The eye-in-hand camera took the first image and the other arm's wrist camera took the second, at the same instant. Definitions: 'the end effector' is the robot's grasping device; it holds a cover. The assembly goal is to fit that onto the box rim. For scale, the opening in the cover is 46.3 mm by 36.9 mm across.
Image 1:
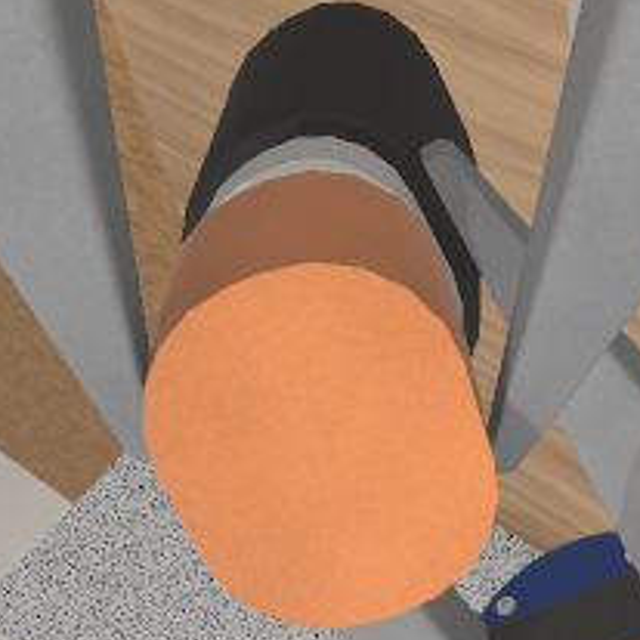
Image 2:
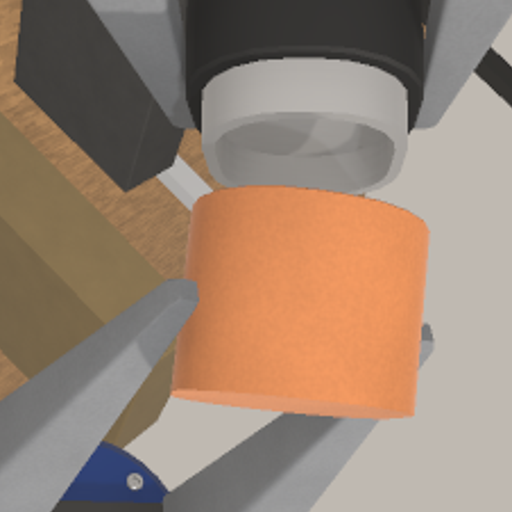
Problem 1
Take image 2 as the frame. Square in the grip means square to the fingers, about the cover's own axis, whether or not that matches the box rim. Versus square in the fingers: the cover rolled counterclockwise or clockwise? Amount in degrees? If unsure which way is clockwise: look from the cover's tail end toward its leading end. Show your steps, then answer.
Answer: Across its leading end, its midline runs from (191,214) to (413,246)
Square in the fingers, that would run from (202,203) to (393,254)
So it's rolled about 23° counterclockwise
Answer: 23° counterclockwise
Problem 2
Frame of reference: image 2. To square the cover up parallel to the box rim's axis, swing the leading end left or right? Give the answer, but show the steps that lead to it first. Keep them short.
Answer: Leading end at (304,230)
30 mm back along its center line: (288,396)
If it were straight, that would be at (305,397)
The difference has a component of 16.7 px left
At about 5.61 px/mm, that's 16.7 / 5.61 = 3.0 mm
Its tail end leans asin(3.0 / 30) = 6° that way, so its leading end points right
Answer: Left
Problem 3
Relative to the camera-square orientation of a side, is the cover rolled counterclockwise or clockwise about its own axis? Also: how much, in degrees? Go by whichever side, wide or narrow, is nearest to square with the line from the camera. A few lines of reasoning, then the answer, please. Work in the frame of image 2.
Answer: Across its leading end, its midline runs from (191,214) to (413,246)
Square to the camera, that would run from (191,219) to (417,242)
So it's rolled about 8° clockwise
Answer: 8° clockwise
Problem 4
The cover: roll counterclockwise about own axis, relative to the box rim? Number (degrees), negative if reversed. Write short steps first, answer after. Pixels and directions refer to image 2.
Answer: Across its leading end, its midline runs from (191,214) to (413,246)
Matched to the box rim, that would run from (192,219) to (417,242)
So it's rolled about 10° clockwise
Answer: -10
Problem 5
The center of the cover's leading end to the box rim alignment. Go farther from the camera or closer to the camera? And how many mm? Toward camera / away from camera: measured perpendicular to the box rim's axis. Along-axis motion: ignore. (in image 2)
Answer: 0.0 mm
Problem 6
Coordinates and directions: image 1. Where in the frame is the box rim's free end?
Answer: (328,318)
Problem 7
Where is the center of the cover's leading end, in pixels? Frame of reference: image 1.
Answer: (322,358)
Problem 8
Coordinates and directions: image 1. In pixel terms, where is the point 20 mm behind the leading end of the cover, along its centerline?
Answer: (324,424)
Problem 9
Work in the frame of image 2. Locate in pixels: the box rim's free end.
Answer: (304,161)
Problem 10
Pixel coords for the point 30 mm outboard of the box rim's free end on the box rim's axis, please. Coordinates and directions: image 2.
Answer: (305,325)
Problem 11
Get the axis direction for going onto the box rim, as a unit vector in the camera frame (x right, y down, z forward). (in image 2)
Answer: [0.00, -1.00, 0.10]
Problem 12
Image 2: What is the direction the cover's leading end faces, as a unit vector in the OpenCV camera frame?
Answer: [0.10, -0.99, 0.10]
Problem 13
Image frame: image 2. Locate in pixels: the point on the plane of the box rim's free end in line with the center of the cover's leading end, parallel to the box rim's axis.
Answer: (304,161)
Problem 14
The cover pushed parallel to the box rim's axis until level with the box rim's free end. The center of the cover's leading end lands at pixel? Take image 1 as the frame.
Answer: (329,317)
